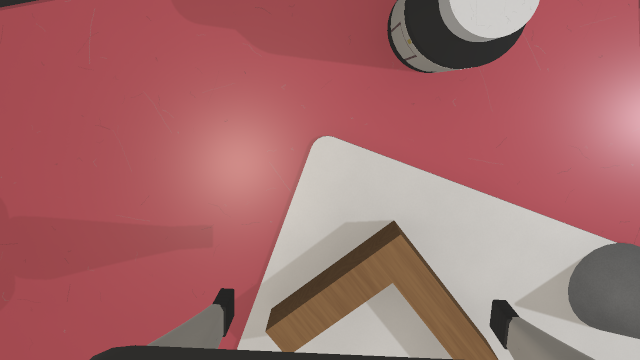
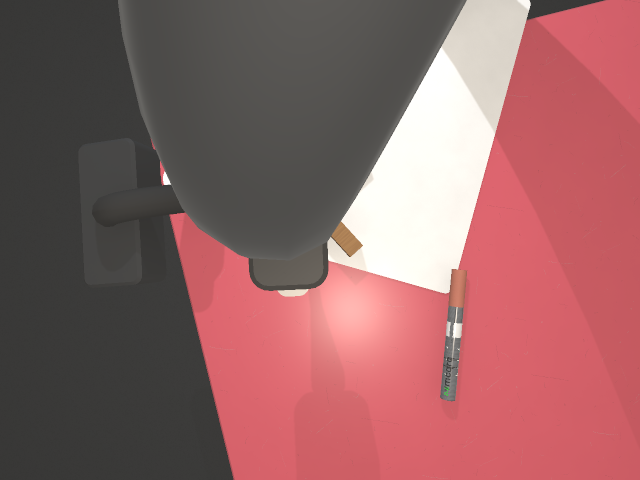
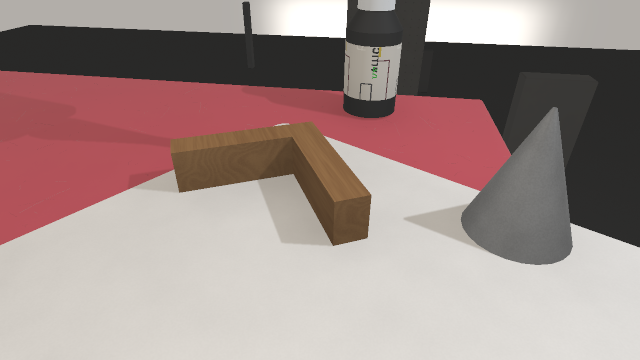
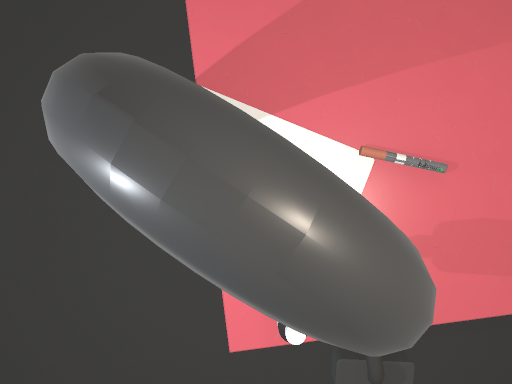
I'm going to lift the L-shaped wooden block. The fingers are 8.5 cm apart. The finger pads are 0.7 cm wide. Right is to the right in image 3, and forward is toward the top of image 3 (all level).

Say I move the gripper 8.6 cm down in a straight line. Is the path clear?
Yes
